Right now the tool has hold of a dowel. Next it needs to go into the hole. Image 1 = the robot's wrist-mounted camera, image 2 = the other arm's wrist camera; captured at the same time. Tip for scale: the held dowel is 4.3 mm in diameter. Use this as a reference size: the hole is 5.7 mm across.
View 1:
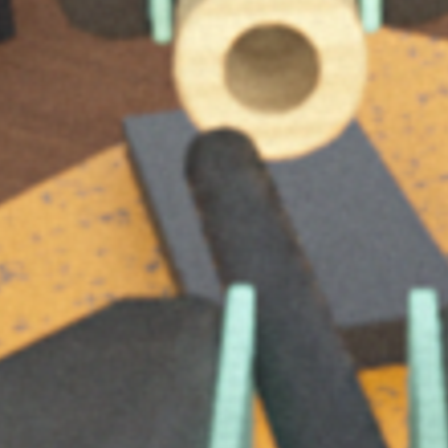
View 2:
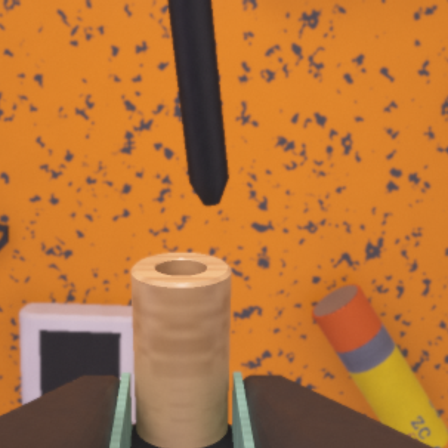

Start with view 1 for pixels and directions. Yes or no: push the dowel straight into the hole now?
No. Tilt the dowel's tail end 7° to the left, pivoting on its tip. Shift the dowel 3.3 mm to the right and 2.3 mm toward the viewer. Then slide it straight in.
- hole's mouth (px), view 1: x=271, y=70
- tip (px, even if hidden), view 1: x=216, y=147
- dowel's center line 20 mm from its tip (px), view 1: x=268, y=284
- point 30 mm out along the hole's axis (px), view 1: x=289, y=269
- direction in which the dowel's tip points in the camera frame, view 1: [-0.17, -0.36, 0.92]
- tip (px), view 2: x=211, y=203
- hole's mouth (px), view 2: x=181, y=266
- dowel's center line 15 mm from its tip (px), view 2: x=195, y=58
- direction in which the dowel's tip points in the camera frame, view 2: [0.12, 0.90, 0.42]
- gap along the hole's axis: 6.4 mm
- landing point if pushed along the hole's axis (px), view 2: x=210, y=260
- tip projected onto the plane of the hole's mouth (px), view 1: x=215, y=110
